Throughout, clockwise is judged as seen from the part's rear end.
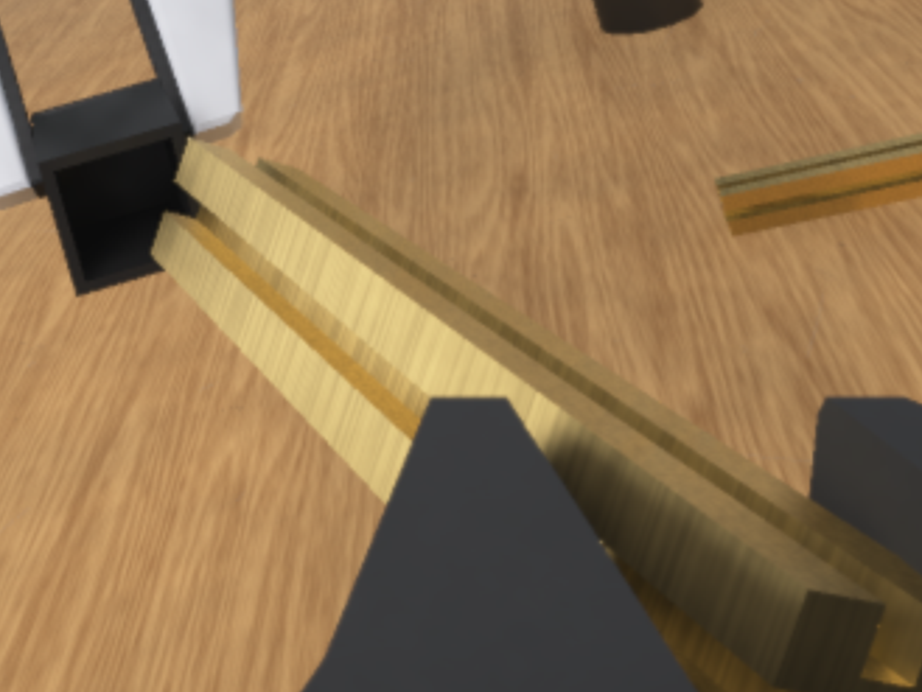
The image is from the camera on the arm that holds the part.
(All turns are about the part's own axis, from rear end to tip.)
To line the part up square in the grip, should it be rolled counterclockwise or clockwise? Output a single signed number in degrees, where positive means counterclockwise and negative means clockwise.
20
